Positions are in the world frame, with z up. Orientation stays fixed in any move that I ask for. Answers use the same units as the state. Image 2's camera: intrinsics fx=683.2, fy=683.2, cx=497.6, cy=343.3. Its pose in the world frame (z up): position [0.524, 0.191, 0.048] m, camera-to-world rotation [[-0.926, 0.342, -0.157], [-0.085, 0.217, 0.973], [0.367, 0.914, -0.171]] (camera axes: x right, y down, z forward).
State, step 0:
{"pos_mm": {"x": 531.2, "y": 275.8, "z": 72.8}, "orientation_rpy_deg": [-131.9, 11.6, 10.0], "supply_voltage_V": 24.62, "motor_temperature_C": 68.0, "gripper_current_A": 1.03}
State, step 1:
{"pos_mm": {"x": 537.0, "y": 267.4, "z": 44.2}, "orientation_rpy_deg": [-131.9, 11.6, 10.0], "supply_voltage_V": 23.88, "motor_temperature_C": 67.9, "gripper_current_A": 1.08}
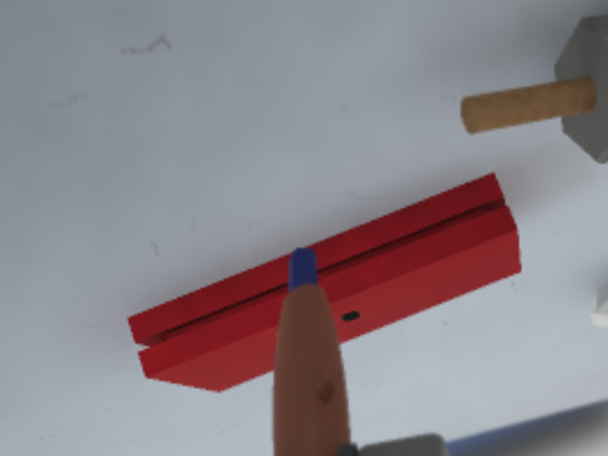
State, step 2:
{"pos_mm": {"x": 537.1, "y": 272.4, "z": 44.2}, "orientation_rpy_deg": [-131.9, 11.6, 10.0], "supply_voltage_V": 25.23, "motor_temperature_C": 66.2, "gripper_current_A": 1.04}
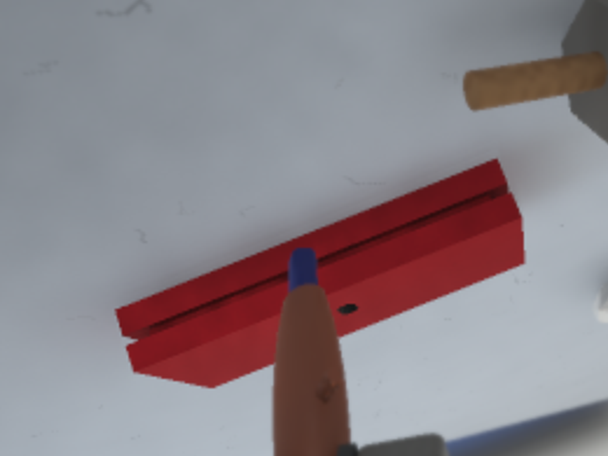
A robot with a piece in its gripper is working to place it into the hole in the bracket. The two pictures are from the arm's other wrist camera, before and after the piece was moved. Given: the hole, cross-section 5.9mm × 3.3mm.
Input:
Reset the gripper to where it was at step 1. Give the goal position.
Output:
{"x": 537.0, "y": 267.4, "z": 44.2}

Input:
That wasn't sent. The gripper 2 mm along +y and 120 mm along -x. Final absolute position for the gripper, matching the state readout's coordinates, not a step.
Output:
{"x": 417.1, "y": 274.4, "z": 44.2}

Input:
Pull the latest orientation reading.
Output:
[-131.9, 11.6, 10.0]
